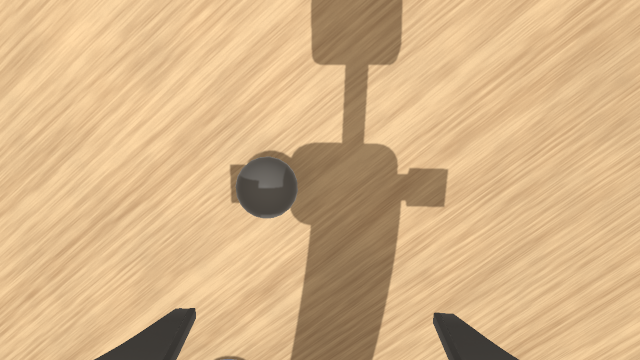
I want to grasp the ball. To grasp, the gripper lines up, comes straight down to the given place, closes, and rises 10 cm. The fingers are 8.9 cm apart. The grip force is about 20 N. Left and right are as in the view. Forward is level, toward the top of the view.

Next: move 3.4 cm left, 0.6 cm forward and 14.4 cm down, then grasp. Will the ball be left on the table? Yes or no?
No

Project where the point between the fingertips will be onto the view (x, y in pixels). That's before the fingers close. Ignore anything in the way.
(268, 187)

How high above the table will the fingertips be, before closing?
2.3 cm
